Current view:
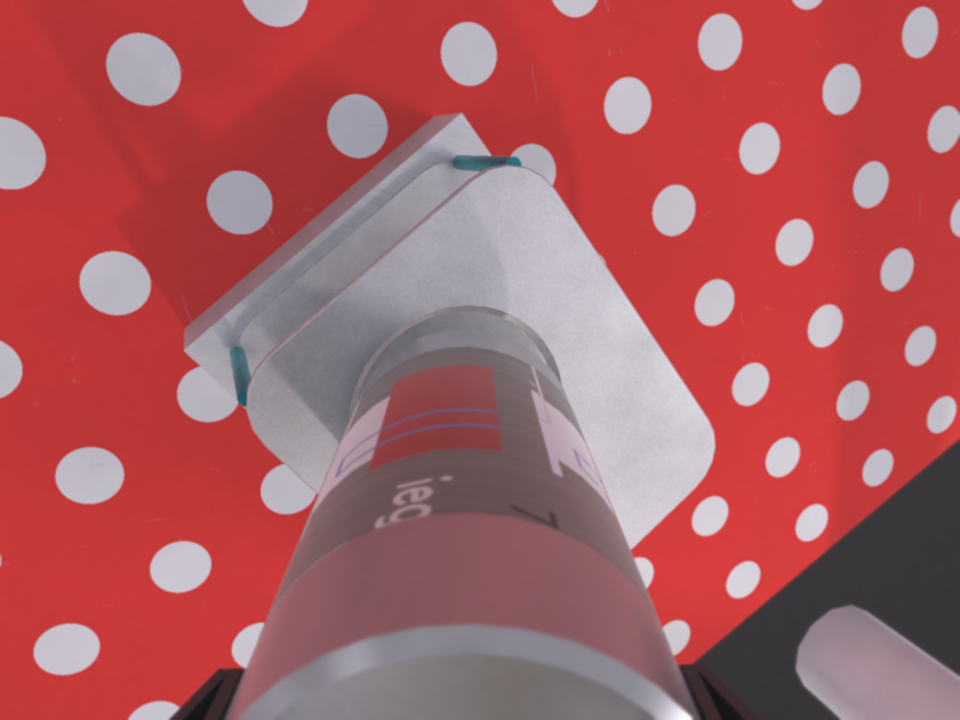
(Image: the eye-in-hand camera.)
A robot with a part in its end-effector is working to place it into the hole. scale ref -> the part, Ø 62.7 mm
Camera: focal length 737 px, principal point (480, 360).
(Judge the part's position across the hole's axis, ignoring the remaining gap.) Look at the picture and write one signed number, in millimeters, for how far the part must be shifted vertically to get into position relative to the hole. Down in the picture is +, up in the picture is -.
-0.7 mm
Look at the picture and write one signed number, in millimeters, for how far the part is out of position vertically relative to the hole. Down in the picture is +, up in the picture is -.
+0.7 mm
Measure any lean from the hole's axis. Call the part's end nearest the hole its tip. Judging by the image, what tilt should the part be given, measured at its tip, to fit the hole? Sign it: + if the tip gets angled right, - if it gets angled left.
-19°
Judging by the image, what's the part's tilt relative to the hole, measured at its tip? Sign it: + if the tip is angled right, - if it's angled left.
19°
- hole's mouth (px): (461, 416)
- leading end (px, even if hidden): (463, 434)
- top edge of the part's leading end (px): (462, 335)
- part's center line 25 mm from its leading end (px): (463, 472)
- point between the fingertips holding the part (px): (463, 687)
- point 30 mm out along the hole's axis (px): (498, 454)
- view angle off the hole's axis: 28°
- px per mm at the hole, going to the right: 3.2
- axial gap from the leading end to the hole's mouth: 1.23 cm
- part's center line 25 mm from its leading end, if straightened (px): (496, 469)
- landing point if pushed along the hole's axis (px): (450, 420)
